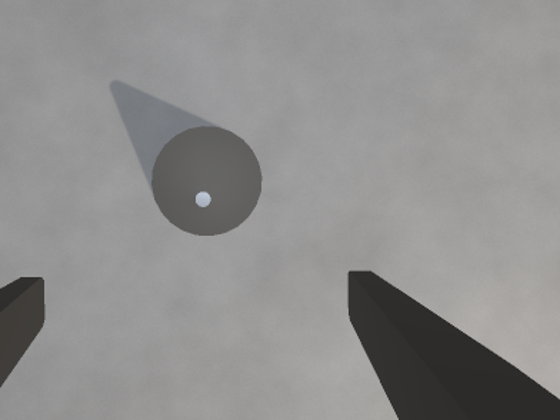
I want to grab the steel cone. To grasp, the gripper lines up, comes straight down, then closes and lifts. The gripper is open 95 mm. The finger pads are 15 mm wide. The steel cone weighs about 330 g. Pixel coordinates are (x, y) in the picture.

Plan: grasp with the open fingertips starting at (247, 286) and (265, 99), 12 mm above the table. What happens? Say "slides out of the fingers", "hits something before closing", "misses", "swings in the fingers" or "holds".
slides out of the fingers
